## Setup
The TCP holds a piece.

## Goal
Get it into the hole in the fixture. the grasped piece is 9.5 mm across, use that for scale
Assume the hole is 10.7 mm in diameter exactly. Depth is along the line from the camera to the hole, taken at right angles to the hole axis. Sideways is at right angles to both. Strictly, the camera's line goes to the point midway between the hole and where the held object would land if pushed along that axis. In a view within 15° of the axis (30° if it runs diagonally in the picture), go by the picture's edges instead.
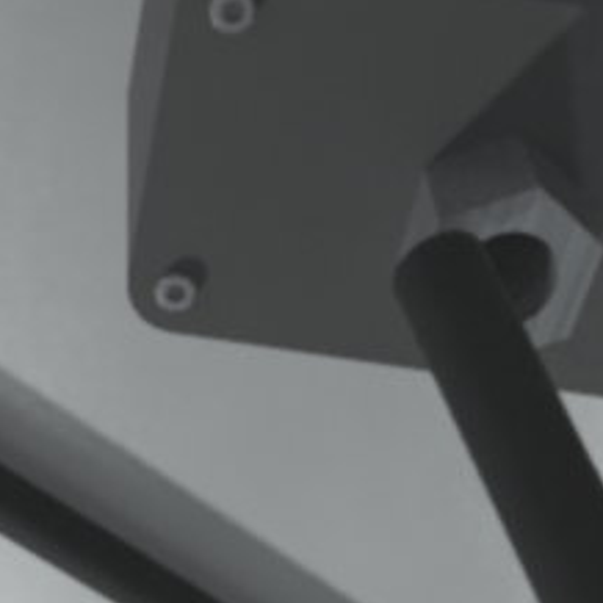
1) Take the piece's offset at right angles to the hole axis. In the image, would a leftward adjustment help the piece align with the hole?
No
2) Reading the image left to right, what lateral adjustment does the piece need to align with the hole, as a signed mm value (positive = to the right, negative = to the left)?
+5.9 mm
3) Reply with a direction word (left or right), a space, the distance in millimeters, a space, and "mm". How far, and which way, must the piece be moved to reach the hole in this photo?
right 5.9 mm
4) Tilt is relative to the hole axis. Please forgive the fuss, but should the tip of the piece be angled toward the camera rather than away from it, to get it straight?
No
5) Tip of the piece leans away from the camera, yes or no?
No
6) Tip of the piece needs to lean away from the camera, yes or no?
Yes
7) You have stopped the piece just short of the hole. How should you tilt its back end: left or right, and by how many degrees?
Left, 8°
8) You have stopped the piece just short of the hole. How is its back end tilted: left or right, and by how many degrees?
Right, 8°
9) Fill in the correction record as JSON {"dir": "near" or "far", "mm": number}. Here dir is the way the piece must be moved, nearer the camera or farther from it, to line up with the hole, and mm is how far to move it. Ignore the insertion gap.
{"dir": "far", "mm": 7.3}
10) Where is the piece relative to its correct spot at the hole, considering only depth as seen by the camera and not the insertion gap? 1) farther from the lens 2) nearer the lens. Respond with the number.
2
